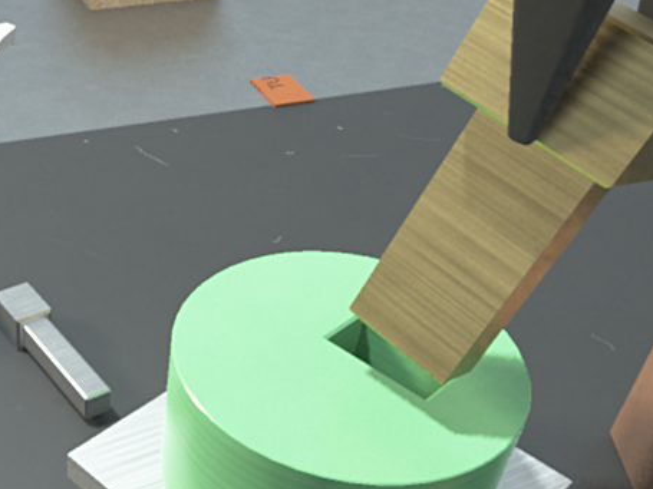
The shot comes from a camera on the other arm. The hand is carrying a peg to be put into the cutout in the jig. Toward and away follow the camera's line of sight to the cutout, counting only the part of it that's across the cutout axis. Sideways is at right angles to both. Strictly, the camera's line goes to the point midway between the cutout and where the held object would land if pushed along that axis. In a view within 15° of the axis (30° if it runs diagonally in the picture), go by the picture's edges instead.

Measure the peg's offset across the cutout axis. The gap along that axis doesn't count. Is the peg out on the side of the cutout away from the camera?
No
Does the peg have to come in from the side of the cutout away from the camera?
No
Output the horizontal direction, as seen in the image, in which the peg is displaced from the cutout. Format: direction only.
right
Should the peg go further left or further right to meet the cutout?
left
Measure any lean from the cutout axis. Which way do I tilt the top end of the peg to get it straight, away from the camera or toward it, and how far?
Toward the camera, 13 degrees
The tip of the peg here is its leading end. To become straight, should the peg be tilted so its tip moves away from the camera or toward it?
It should be tilted so its tip moves away from the camera.
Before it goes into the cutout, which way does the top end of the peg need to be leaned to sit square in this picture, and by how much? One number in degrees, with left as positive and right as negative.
16°
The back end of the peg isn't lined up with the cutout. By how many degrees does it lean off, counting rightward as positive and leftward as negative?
+16°
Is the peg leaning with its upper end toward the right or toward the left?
Its upper end is leaning toward the right.
